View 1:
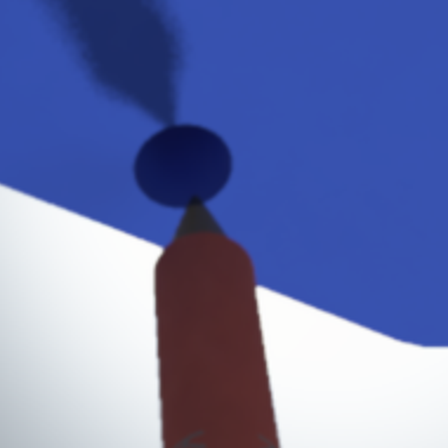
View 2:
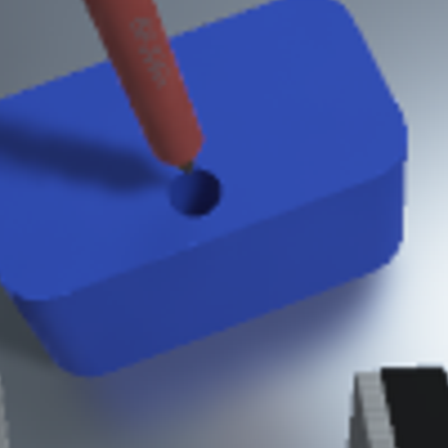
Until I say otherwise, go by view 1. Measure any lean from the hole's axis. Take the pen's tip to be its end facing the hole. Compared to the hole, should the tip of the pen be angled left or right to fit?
Left.

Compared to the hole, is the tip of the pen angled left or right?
Right.
